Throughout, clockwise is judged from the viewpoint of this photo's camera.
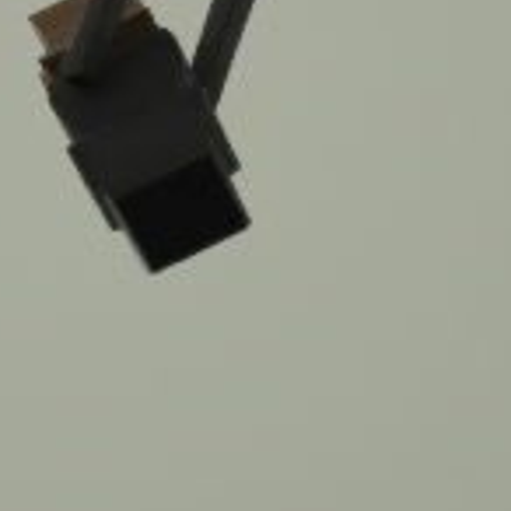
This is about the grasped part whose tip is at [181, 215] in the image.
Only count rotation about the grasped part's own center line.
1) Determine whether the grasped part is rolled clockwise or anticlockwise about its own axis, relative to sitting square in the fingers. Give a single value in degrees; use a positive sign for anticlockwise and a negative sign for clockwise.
-23.8
